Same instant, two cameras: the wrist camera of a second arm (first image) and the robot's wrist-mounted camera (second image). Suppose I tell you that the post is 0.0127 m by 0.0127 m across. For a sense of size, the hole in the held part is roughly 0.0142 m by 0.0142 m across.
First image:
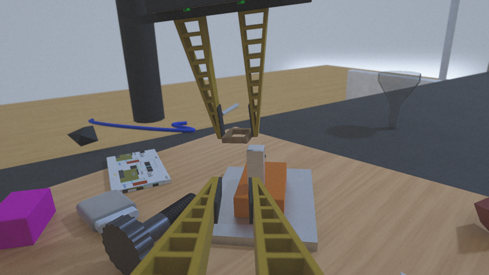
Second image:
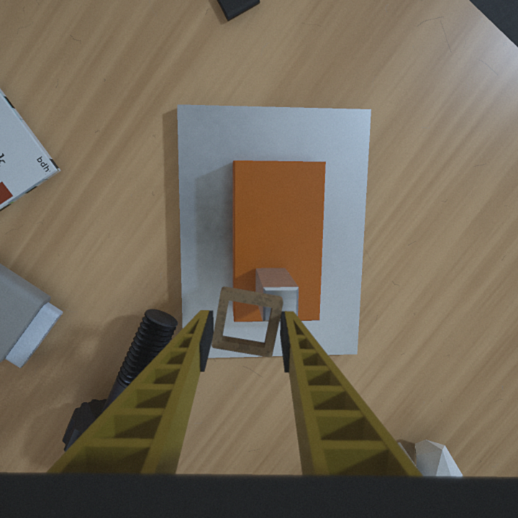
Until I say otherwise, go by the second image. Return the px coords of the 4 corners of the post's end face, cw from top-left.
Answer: (265, 290), (296, 290), (295, 319), (265, 320)
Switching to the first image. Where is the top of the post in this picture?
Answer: (255, 147)
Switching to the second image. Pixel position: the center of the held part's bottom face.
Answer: (247, 319)
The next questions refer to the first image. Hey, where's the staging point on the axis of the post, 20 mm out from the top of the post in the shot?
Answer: (255, 122)
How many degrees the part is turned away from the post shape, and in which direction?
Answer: 9.6° clockwise
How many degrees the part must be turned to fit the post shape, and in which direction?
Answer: 9.6° counterclockwise
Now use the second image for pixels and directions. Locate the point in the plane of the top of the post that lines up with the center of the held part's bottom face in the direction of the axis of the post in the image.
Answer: (245, 312)
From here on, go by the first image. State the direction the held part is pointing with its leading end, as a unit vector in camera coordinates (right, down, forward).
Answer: [0.12, 0.92, 0.38]
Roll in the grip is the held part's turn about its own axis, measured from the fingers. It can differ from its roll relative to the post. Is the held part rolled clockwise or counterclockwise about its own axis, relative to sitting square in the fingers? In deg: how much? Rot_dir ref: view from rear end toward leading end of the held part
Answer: clockwise, 9.6 degrees
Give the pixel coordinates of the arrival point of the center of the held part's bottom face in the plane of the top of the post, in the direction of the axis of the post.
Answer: (239, 147)
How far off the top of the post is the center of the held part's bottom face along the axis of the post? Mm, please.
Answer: 8 mm
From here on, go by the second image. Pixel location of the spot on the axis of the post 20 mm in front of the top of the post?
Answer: (289, 324)
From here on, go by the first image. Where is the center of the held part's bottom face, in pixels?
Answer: (238, 138)
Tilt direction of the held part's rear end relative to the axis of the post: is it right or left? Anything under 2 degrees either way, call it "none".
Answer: left
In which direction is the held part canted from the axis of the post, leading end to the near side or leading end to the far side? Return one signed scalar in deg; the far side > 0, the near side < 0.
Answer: 2.8
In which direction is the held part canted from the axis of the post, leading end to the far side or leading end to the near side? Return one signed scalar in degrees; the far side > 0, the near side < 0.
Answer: 2.8
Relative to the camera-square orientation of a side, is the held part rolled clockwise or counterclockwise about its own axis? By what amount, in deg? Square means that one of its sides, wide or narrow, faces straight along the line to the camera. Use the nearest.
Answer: clockwise, 22.1 degrees
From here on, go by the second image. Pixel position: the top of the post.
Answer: (281, 305)
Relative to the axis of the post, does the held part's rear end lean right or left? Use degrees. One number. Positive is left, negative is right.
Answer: 5.5
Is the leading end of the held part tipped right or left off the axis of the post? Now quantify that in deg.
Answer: right, 5.5 degrees
